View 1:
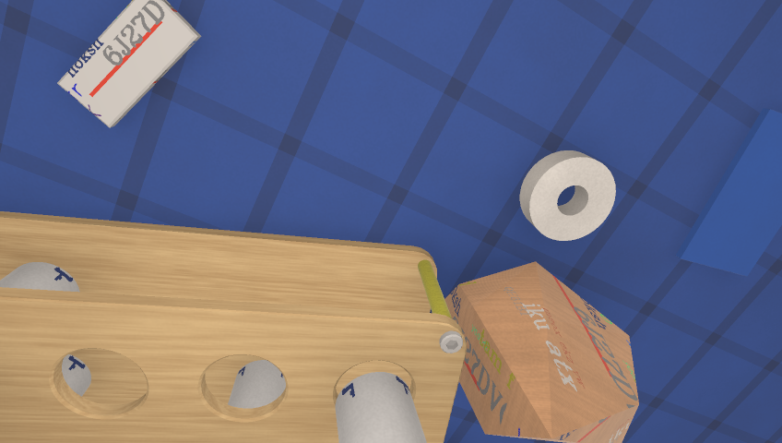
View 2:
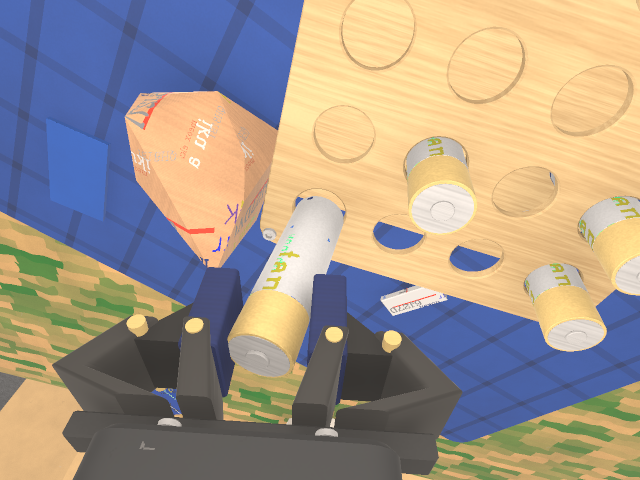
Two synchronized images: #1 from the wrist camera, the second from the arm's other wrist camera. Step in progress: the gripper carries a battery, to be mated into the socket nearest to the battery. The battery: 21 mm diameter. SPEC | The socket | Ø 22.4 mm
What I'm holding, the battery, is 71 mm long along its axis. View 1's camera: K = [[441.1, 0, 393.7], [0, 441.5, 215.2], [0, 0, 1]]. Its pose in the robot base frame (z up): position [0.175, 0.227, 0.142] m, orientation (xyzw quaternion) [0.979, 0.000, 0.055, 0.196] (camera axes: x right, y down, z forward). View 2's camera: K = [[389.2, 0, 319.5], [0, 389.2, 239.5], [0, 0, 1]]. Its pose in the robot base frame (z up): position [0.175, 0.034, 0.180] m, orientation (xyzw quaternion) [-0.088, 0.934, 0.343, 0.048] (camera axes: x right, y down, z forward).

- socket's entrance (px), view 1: [374, 393]
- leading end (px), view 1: [373, 401]
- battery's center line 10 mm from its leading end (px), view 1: [379, 430]
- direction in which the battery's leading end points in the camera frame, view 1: [-0.21, -0.37, 0.91]
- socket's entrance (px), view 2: [319, 212]
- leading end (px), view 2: [319, 216]
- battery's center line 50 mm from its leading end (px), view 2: [280, 305]
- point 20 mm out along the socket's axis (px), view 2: [311, 241]
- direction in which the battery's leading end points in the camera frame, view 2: [0.25, -0.62, 0.75]
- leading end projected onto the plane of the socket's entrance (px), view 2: [320, 212]
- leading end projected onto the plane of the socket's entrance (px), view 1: [372, 393]

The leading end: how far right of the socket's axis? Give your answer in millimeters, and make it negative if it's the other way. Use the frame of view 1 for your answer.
-0.6

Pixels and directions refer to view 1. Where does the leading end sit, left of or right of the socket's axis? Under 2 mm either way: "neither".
neither
